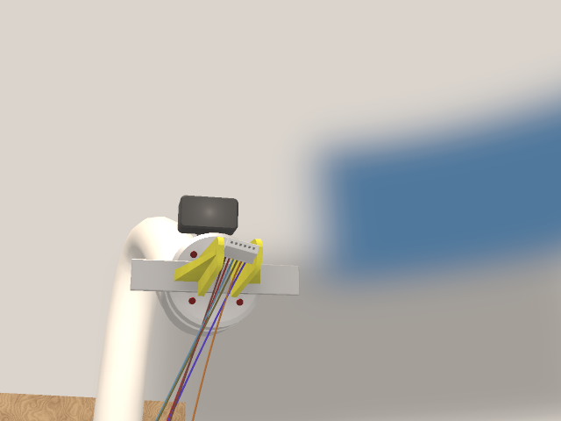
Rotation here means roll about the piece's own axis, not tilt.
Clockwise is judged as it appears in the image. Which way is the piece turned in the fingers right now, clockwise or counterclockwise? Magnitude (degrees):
14 degrees clockwise
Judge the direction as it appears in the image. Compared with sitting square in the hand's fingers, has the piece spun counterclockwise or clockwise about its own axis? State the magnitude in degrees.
14 degrees clockwise
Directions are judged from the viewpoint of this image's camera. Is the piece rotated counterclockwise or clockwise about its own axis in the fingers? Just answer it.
Clockwise
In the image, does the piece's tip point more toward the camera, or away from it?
Toward
